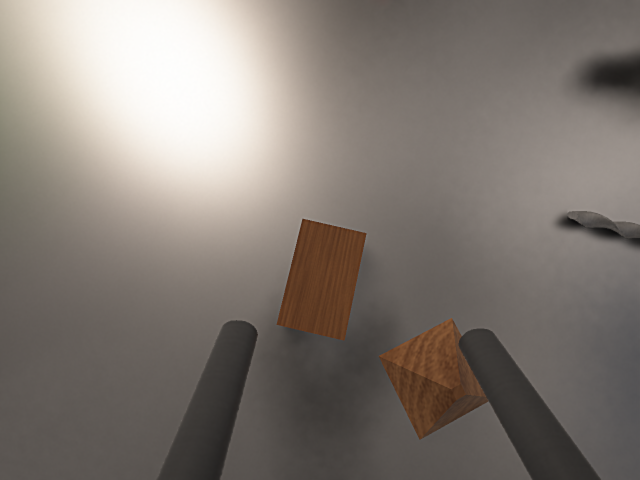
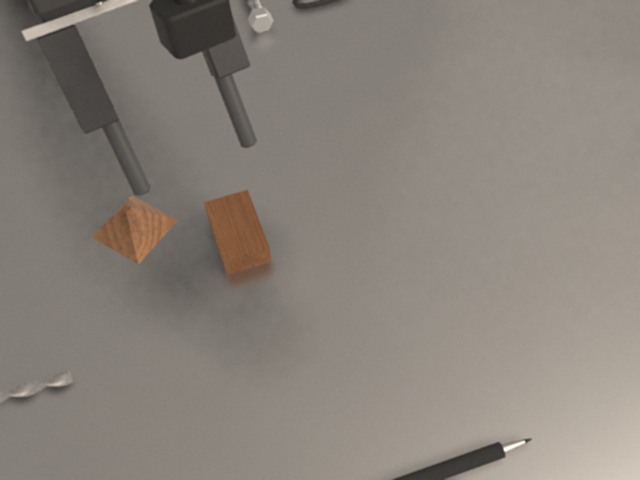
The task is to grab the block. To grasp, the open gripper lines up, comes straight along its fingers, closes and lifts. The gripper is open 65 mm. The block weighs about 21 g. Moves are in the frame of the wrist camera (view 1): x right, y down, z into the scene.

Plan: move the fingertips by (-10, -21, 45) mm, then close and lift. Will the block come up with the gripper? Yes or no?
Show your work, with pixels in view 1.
Open fingertips: (257, 258) and (394, 263)
Their height above the table: 25 mm
Way in: clear.
Between the pads: nothing. They close 3 mm short of it.
Answer: No

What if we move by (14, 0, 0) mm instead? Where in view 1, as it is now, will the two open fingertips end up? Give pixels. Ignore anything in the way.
(301, 330) and (498, 337)
